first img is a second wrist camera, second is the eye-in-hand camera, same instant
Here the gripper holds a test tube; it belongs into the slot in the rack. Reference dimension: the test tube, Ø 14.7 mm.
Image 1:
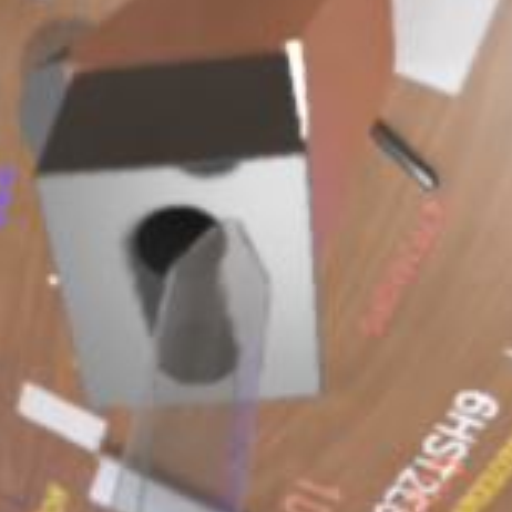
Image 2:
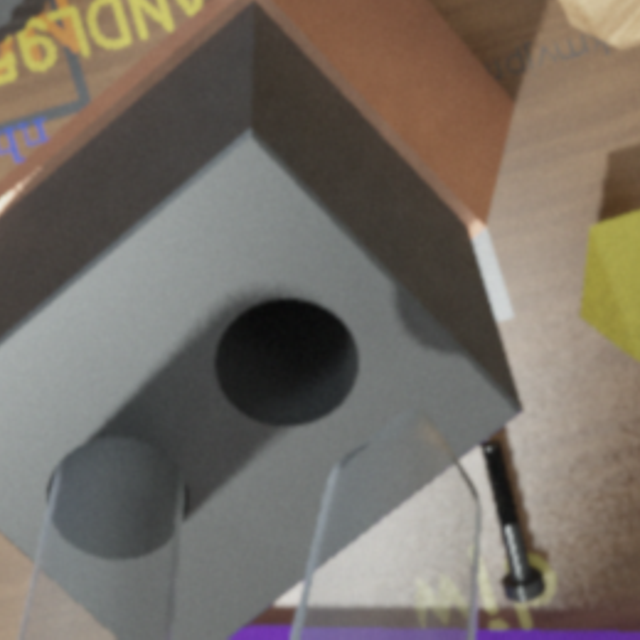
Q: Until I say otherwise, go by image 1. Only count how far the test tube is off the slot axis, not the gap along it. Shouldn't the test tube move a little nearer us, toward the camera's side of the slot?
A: No

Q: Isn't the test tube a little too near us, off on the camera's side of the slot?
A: Yes

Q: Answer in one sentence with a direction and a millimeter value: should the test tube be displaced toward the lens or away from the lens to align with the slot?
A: It should be displaced 10.3 mm away from the lens.

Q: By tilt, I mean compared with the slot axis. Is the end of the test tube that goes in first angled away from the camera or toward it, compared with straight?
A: toward

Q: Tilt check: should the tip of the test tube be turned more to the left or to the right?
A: left

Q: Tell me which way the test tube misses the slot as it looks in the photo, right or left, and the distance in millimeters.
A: Right, 7.8 millimeters

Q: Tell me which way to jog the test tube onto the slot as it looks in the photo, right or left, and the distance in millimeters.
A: Left, 7.8 millimeters

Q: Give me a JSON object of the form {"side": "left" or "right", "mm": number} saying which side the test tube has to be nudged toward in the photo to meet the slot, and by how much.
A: {"side": "left", "mm": 7.8}
